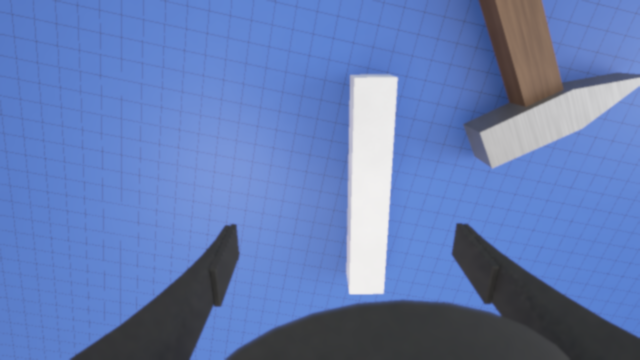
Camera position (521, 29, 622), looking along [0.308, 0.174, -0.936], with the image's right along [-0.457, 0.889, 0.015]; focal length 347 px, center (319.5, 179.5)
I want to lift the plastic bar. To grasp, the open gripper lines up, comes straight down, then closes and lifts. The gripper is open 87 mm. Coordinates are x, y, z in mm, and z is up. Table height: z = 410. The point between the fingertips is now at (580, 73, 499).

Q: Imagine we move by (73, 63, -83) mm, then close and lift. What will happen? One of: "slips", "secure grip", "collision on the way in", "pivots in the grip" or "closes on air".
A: closes on air

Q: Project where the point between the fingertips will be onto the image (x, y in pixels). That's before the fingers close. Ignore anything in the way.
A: (364, 294)

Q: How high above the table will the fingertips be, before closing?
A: 7 mm

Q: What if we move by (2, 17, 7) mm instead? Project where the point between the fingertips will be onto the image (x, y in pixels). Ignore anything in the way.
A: (381, 269)

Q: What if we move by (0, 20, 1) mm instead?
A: (388, 259)

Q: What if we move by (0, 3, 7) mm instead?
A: (355, 251)

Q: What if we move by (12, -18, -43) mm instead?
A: (298, 200)

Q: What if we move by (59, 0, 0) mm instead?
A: (284, 340)

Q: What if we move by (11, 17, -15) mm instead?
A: (365, 256)

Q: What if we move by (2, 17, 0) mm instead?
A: (380, 258)
